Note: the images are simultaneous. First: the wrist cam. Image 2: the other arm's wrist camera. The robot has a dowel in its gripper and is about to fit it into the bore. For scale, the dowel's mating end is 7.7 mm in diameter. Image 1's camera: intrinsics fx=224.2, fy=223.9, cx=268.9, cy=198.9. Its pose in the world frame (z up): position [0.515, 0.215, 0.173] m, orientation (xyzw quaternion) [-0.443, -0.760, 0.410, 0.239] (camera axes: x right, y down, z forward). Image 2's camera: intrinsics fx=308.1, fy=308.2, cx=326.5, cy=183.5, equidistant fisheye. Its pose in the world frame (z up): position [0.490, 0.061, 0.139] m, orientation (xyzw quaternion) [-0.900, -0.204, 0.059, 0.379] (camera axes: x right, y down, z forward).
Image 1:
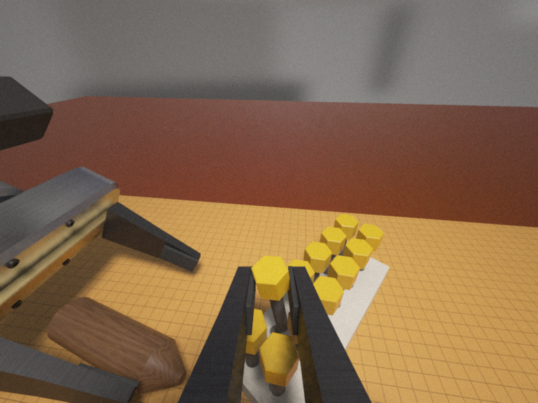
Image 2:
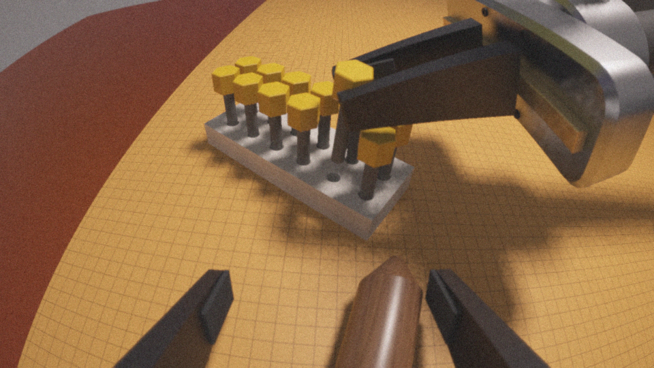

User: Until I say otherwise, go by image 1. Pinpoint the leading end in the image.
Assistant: (282,326)

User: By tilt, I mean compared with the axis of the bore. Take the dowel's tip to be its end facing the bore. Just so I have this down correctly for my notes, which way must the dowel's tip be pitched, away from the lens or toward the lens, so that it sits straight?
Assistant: Toward

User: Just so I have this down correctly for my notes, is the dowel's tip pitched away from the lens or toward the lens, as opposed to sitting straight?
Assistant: Away

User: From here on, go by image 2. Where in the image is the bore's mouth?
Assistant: (333,176)

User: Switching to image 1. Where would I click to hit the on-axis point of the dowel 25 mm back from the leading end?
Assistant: (277,305)

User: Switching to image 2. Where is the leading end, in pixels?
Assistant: (337,158)

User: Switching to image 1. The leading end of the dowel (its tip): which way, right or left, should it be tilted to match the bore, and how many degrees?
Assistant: Left, 8°

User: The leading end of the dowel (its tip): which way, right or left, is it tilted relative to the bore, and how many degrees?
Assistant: Right, 8°

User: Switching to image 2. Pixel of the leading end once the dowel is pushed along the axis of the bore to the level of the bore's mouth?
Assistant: (336,172)

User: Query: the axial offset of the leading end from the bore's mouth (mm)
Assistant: 10.3

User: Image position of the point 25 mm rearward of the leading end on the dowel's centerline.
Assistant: (344,125)

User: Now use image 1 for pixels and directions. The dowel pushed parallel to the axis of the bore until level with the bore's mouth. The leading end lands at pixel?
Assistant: (282,334)

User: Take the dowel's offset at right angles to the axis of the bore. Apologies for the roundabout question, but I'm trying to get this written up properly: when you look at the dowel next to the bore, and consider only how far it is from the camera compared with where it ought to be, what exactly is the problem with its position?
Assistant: It's too close to the camera

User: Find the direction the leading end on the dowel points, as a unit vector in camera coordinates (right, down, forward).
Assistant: [0.14, 0.80, 0.58]

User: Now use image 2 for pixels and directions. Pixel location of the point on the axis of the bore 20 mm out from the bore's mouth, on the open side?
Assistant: (335,149)

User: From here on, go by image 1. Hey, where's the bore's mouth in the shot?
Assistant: (275,330)

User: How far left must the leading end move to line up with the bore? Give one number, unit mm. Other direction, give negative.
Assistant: 4.1

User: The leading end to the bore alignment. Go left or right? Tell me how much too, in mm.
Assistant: 4.1 mm left
